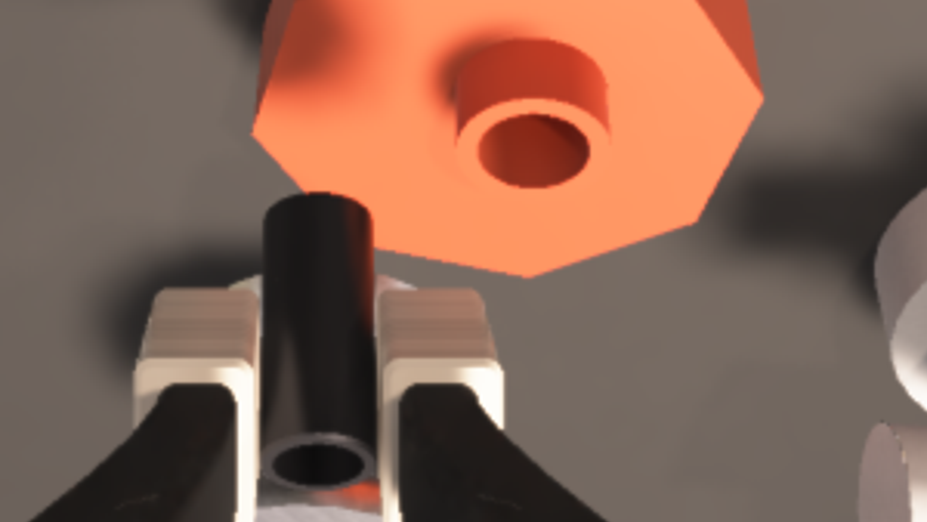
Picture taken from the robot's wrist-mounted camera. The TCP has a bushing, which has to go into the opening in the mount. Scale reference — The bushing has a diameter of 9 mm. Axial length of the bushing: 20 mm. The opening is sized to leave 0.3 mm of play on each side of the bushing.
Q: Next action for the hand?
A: Tilt the bushing's back end 3° left and 7° closer to the camera, pivoting on its leading end. Move the bushing 17.9 mm right. Then slide it straight in.
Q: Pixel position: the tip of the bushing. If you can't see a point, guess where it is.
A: (318, 222)
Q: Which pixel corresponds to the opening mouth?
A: (533, 151)
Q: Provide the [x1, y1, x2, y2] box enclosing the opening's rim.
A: [477, 113, 590, 188]
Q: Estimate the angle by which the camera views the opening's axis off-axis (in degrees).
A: 49°
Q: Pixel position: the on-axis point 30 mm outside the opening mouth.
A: (548, 475)
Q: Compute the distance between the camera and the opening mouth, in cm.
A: 16.8 cm
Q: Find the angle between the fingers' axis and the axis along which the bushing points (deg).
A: 43°
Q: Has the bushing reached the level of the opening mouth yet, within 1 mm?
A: no
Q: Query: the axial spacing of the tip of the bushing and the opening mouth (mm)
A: 8.4 mm
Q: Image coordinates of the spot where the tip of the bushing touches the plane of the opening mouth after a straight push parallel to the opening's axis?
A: (323, 142)
